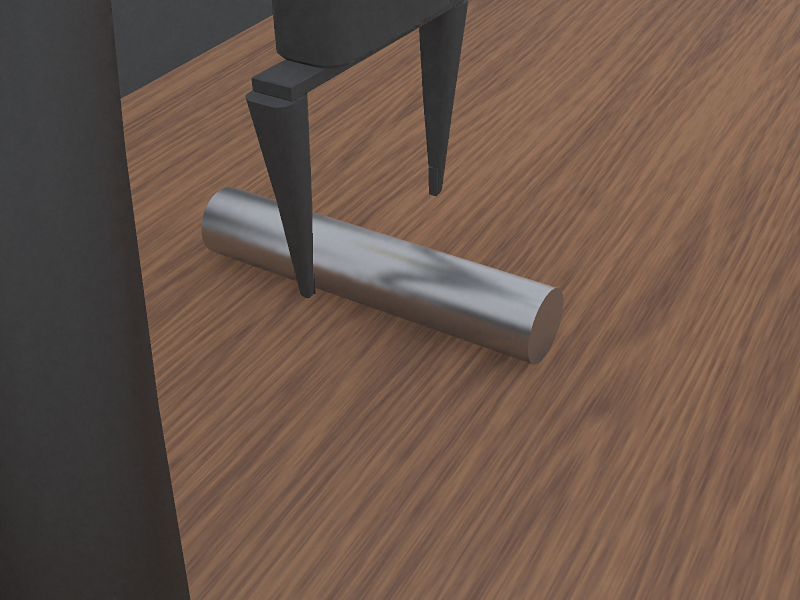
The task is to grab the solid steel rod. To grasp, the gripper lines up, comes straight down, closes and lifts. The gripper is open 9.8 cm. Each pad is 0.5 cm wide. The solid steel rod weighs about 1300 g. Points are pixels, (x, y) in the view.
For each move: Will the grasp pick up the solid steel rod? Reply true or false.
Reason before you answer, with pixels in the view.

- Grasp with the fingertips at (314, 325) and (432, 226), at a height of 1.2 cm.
Way in: clear.
The fingers overlap it by 2.2 cm from their tips.
Width at the pads: 3.4 cm
Once gripped, the pads press on it head-on.
Weight: about 1300 g
Center of mass: (371, 268), 0.0 cm horizontally from the middle of where it's gripped
The pads can hold that.
Answer: true
